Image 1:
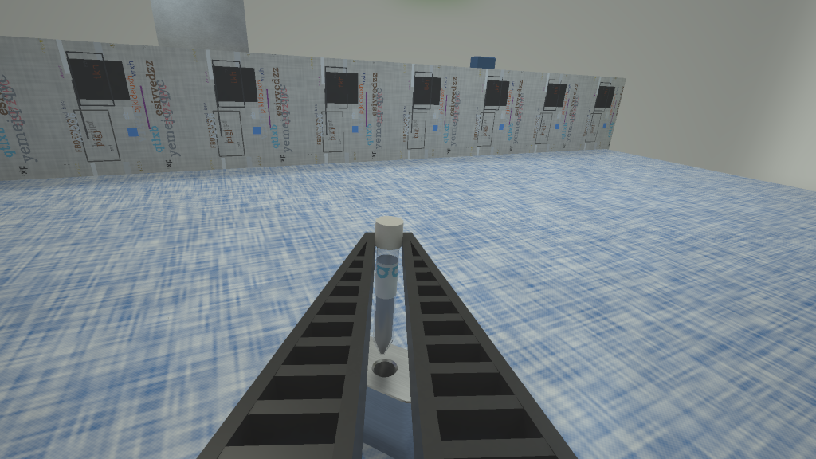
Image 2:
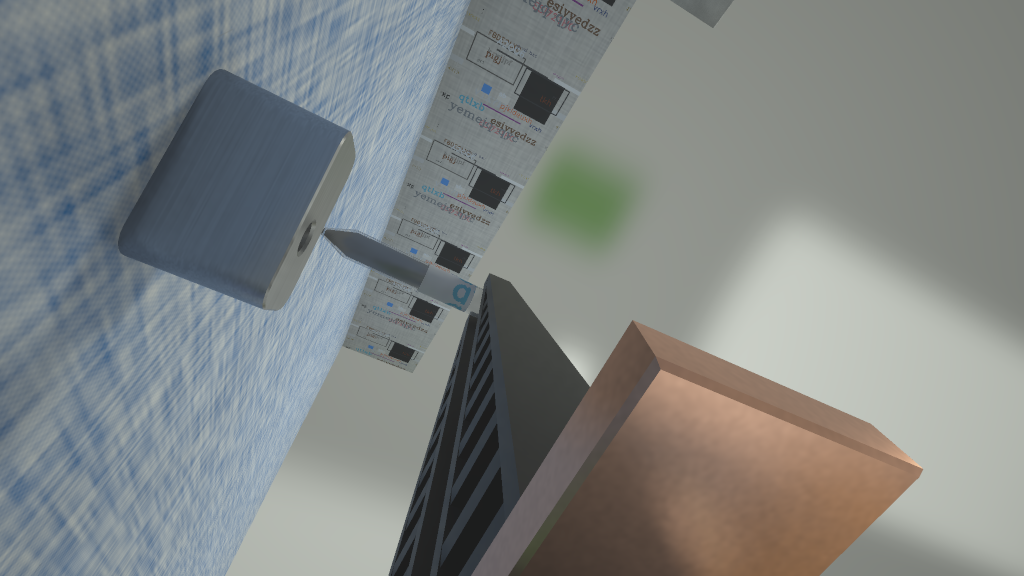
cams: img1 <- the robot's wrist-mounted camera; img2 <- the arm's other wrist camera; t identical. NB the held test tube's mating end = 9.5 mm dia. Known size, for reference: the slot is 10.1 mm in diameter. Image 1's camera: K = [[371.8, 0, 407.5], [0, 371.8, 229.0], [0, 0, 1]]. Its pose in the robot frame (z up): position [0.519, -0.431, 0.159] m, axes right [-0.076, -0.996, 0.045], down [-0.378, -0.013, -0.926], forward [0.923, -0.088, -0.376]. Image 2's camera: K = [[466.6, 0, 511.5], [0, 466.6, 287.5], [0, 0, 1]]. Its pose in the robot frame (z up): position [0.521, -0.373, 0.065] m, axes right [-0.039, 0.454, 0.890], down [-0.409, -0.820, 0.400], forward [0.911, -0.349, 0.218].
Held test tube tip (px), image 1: (382, 353)
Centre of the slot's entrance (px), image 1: (384, 367)
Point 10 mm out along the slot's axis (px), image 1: (385, 350)
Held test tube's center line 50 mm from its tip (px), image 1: (387, 258)
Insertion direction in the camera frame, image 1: [-0.04, 0.93, 0.38]
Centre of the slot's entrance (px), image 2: (306, 238)
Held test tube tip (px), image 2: (322, 231)
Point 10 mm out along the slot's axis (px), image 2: (340, 252)
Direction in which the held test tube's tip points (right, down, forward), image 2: [-0.88, -0.42, -0.23]
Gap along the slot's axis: 2.2 mm
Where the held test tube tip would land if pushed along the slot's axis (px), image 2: (315, 228)
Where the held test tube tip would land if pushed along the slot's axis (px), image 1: (382, 357)
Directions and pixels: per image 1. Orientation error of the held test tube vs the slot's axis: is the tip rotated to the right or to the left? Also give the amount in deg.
Left, 2 degrees
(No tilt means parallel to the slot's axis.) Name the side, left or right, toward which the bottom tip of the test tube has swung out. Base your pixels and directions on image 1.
left
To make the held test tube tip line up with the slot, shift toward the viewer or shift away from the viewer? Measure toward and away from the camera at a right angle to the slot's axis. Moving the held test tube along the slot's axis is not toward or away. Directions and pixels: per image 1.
Toward
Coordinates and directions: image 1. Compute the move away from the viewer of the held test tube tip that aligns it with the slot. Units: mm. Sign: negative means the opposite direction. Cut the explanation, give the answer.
-6.7
